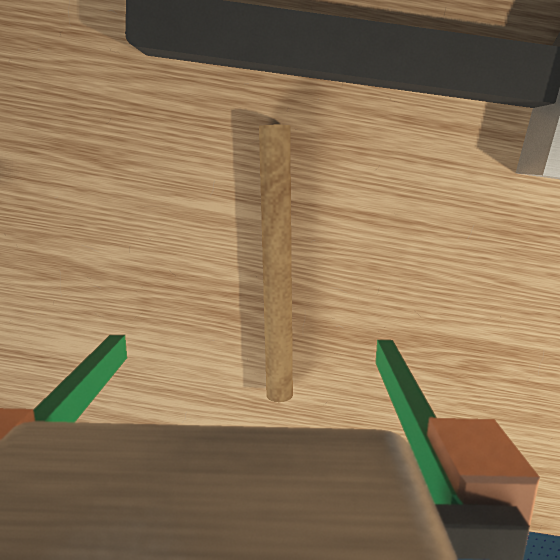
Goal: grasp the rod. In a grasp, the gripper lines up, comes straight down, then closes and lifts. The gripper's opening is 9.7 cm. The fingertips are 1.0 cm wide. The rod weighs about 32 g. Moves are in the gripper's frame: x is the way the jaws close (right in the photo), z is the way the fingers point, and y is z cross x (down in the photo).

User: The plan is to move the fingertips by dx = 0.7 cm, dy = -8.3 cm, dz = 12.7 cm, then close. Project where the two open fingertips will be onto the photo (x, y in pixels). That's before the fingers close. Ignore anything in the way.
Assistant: [201, 137] and [357, 139]

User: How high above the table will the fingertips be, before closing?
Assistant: 0.8 cm

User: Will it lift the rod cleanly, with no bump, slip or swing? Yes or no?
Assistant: Yes

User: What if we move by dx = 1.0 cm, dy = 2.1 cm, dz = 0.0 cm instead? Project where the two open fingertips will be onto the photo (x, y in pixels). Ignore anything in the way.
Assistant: [156, 392] and [397, 398]
